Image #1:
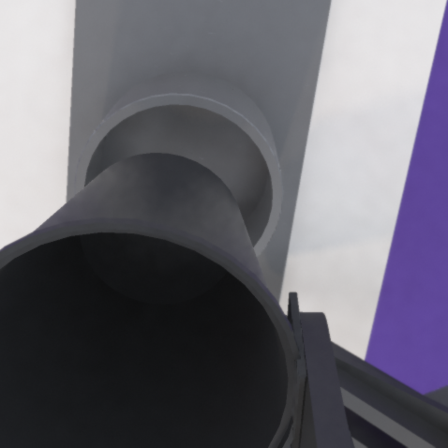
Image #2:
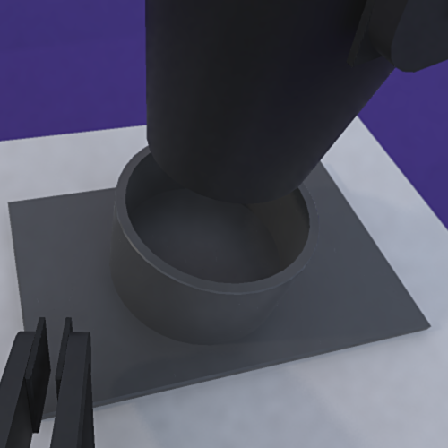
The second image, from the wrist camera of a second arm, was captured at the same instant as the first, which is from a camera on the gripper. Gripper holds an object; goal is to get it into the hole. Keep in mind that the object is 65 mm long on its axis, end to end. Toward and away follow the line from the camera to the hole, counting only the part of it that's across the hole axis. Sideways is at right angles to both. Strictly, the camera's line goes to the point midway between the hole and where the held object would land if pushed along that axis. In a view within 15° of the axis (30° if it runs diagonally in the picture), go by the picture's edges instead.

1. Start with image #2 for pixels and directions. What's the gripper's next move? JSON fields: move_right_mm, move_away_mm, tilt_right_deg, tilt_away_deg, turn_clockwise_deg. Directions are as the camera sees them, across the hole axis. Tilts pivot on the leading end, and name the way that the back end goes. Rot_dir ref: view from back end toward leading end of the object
{"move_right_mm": 2.9, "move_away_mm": -1.6, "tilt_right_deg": 0, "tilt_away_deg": 0, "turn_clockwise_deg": 0}
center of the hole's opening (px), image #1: (178, 196)
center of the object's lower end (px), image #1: (159, 232)
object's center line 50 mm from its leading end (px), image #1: (131, 341)
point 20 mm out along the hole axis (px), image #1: (172, 223)
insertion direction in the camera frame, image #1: [0.01, -0.32, 0.95]
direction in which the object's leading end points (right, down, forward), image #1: [0.00, -0.32, 0.95]
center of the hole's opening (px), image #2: (217, 202)
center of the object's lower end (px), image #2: (228, 139)
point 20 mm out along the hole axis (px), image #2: (234, 155)
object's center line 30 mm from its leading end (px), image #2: (264, 35)
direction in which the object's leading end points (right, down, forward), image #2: [-0.08, 0.59, 0.80]
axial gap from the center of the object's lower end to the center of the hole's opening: 23.1 mm
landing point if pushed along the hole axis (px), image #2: (209, 195)
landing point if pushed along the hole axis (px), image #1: (168, 199)
